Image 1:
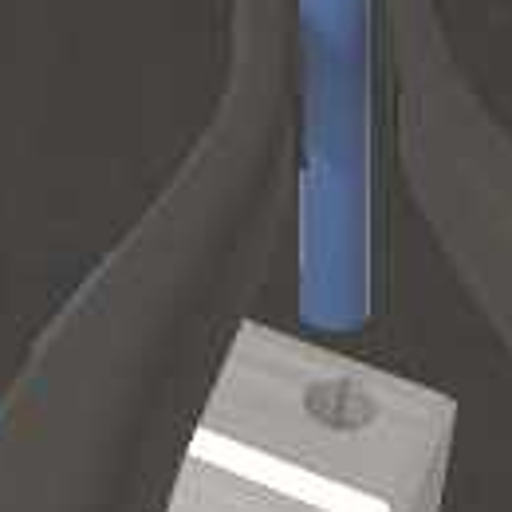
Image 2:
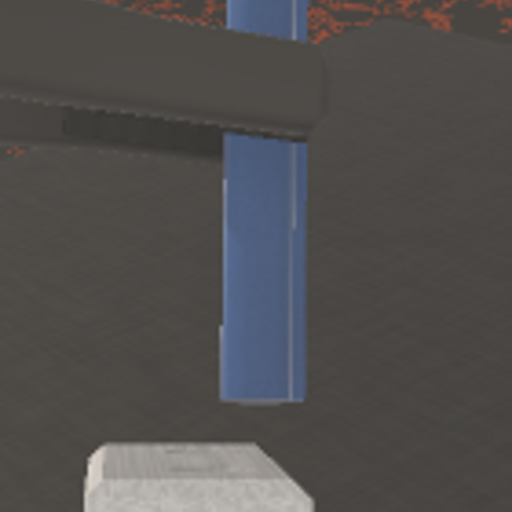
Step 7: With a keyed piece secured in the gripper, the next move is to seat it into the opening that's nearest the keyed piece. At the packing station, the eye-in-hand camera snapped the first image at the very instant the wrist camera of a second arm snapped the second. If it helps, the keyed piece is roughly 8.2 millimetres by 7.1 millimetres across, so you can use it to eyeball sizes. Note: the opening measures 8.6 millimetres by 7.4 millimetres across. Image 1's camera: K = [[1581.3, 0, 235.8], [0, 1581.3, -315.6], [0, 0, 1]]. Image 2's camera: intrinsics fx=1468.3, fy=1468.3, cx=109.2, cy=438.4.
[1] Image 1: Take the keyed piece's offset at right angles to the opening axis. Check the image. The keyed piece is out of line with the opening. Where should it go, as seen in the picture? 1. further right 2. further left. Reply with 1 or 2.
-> 1
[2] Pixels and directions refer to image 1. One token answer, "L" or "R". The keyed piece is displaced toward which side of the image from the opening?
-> L
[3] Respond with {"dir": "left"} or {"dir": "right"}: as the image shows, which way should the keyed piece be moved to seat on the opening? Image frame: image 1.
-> {"dir": "right"}
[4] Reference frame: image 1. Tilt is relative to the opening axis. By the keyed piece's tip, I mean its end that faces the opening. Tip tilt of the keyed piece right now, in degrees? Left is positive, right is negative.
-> -8°
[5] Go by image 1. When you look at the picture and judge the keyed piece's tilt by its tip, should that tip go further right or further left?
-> The tip should go further left.
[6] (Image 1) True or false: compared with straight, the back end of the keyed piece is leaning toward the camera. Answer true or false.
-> false
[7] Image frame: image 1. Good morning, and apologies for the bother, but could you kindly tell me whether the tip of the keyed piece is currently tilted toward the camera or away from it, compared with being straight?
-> Toward
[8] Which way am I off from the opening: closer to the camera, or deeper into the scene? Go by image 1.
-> Deeper into the scene.
